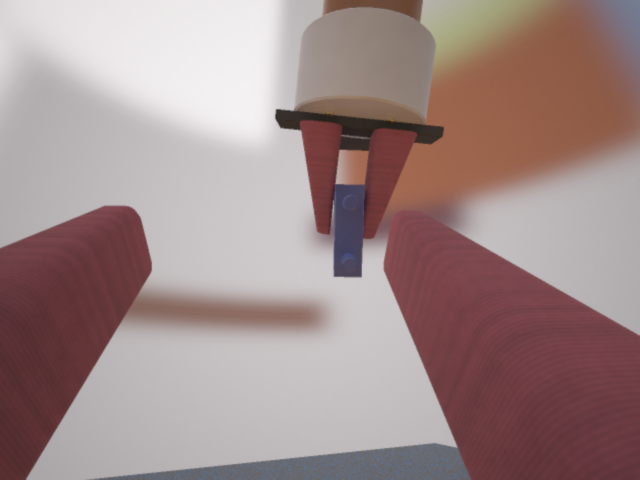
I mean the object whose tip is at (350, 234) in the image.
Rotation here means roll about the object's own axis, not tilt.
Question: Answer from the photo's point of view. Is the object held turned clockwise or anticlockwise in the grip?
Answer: Anticlockwise

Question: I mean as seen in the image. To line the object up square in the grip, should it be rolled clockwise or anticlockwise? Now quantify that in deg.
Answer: 5.5° clockwise

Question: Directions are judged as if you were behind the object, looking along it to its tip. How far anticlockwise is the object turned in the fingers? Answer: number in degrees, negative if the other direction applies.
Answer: -5.5

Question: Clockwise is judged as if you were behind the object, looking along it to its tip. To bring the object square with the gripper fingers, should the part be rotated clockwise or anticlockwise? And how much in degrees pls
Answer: 5.5° anticlockwise
